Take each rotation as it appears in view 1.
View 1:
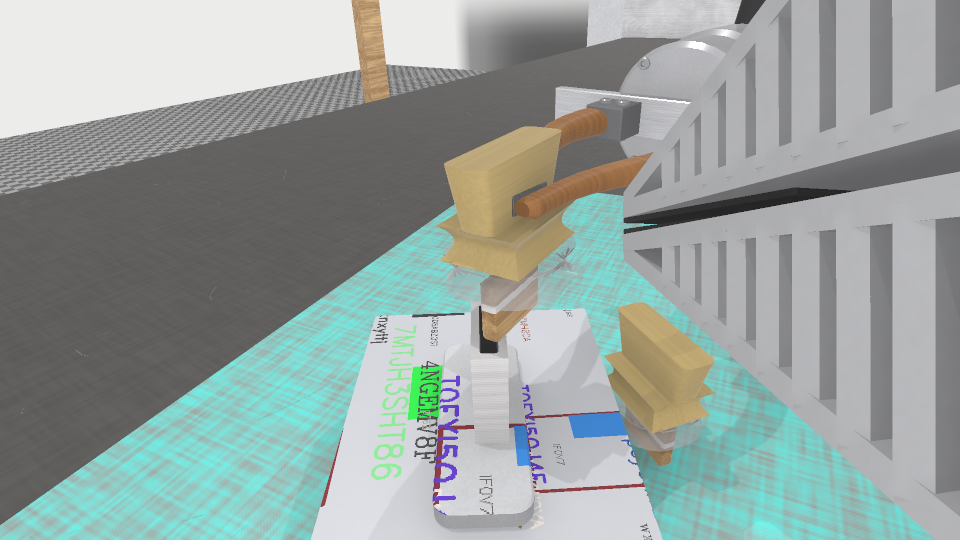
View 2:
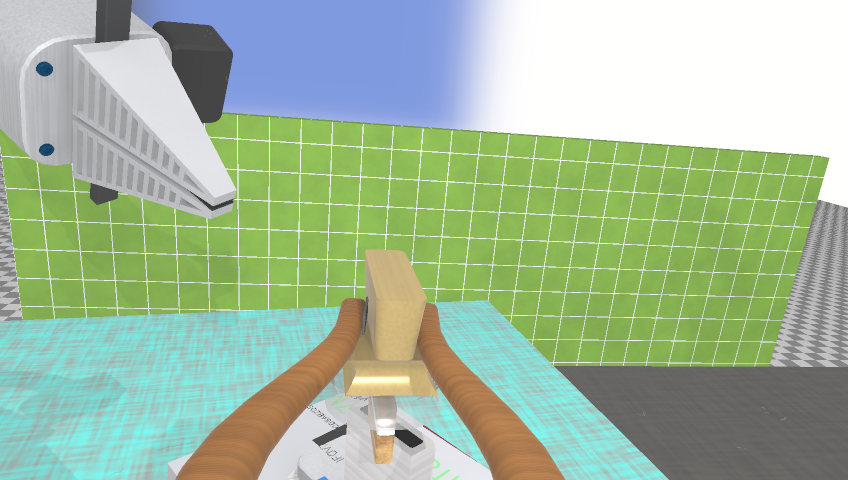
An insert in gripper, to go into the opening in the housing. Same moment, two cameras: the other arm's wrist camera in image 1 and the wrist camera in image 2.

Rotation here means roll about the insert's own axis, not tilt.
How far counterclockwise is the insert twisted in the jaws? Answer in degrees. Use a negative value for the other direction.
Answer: 8
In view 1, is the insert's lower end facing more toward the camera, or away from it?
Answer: Away
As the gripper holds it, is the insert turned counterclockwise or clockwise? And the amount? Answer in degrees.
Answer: Counterclockwise, 8°
